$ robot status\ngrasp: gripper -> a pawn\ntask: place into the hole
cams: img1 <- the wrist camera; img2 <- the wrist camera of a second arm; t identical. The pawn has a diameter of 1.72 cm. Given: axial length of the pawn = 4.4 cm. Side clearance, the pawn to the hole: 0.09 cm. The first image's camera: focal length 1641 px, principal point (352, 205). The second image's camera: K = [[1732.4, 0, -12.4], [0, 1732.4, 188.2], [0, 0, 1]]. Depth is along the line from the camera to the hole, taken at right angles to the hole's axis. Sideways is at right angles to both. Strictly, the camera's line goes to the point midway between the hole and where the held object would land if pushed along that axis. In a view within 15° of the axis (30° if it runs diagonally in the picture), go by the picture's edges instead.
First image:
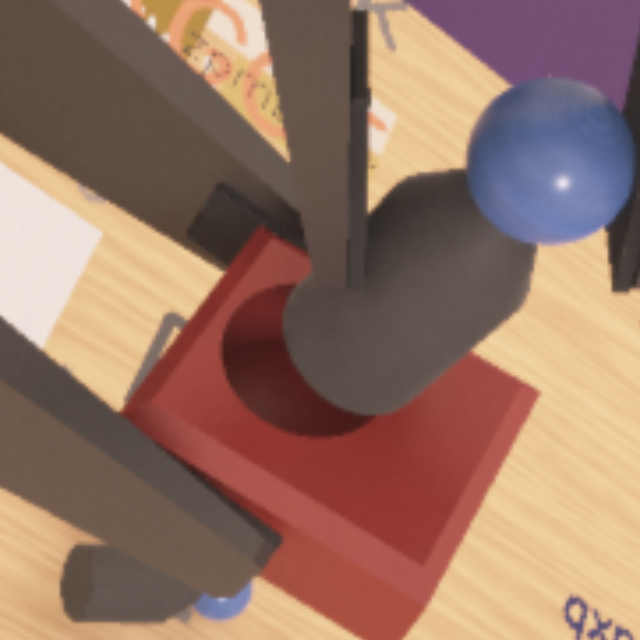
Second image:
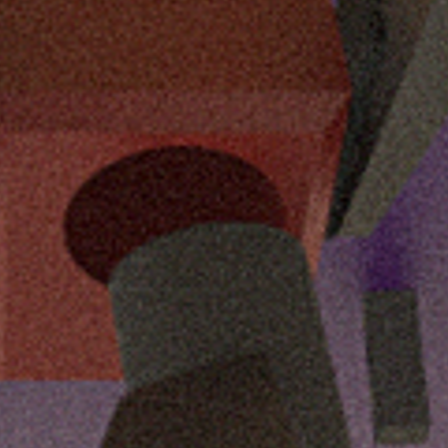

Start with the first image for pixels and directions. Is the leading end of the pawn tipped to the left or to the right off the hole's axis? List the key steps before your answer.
Leading end at (352, 344)
30 mm back along its center line: (510, 198)
If it were straight, that would be at (435, 177)
The difference has a component of 77.1 px to the right
At about 10.78 px/mm, that's 77.1 / 10.78 = 7.2 mm
Its back end leans asin(7.2 / 30) = 14° that way, so its leading end points to the left
Answer: left
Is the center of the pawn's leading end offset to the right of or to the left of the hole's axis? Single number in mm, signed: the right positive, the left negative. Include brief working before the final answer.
Leading end at (352, 344), hole at (309, 358)
Gap along the axis ≈ 2.2 mm
Pushed straight in, it lands at (347, 354)
Its miss has a component of 32.8 px to the right
Scale that way ≈ 9.35 px/mm
Offset = 32.8 / 9.35 = 3.5 mm
Answer: 3.5
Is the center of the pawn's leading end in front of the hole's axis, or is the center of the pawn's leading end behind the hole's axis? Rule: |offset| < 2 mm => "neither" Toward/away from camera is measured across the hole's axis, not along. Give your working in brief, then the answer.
The first image: leading end at (352, 344), hole at (309, 358)
The second image: leading end at (206, 270), hole at (173, 226)
Let g be the gap along the axis, d the offset away from the first image's camera, and s the offset to the right in the first image
s ≈ 3.5 mm
In the first image it looks 3.3 mm out along the axis: 0.56 g + 0.83 d - 0.01 s = 3.3
In the second image it looks 4.1 mm out along the axis: 0.73 g + 0.02 d + 0.69 s = 4.1
Solving: g = 2.2 mm, d = 2.5 mm
Answer: behind
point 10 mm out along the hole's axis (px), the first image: (332, 308)
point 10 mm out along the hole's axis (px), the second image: (182, 314)
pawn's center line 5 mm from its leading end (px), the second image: (217, 321)
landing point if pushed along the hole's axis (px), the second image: (204, 251)
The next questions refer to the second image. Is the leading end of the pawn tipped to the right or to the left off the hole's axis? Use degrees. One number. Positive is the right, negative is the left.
-4
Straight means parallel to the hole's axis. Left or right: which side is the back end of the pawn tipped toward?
Right
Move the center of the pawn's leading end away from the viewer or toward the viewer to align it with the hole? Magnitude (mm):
toward, 3.6 mm
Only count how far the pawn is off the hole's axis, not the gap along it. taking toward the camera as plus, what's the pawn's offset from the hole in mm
-3.6 mm
